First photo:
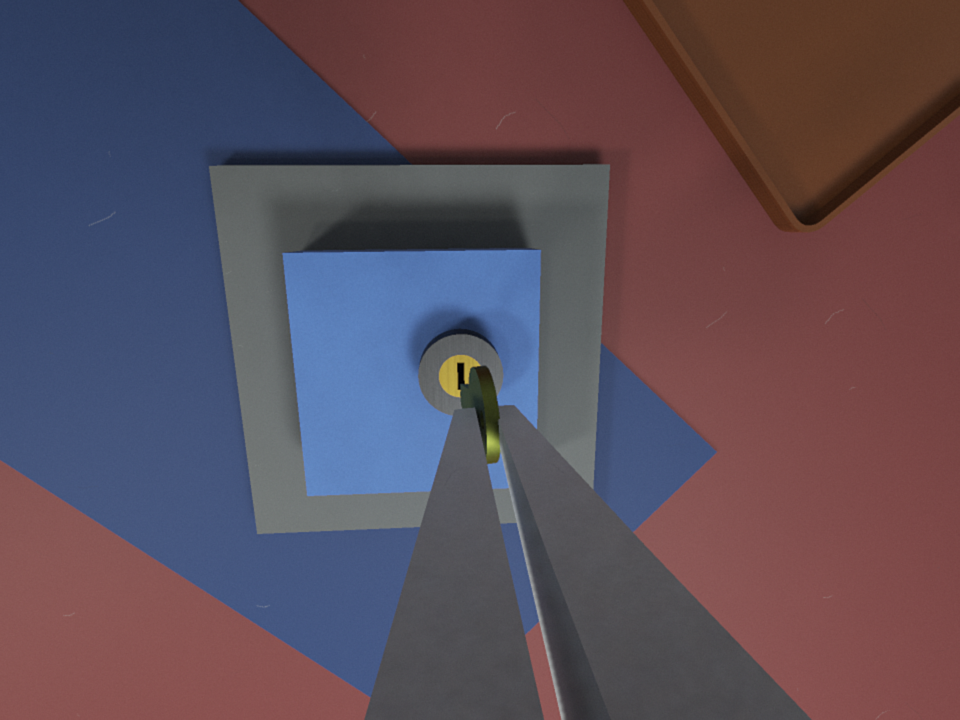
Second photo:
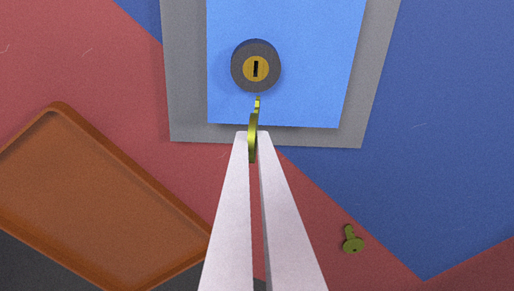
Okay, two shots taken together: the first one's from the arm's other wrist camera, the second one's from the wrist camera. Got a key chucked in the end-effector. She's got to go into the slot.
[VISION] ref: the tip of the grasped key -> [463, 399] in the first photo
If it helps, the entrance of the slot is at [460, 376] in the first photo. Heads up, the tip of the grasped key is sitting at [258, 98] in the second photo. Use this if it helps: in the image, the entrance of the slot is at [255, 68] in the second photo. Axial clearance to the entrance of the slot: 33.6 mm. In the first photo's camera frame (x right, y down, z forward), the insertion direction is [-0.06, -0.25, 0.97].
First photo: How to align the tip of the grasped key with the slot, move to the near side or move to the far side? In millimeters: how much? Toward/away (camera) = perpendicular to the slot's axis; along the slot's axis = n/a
2.9 mm to the far side
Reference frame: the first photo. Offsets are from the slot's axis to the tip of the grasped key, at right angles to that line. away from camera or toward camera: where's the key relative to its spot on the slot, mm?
toward camera, 2.9 mm
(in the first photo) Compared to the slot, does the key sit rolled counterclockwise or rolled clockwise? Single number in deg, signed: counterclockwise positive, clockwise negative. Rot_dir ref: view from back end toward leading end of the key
3.2
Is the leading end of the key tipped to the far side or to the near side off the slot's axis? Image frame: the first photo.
far side
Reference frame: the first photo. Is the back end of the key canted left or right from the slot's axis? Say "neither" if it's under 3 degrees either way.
right
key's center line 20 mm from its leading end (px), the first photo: [476, 408]
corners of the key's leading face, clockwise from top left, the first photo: [460, 394], [466, 393], [467, 403], [460, 404]
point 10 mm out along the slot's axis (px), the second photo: [256, 75]
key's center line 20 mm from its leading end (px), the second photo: [254, 124]
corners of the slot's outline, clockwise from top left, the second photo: [254, 60], [258, 60], [257, 77], [253, 76]
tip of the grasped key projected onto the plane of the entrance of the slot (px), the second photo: [255, 73]
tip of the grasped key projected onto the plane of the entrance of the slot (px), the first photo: [460, 367]
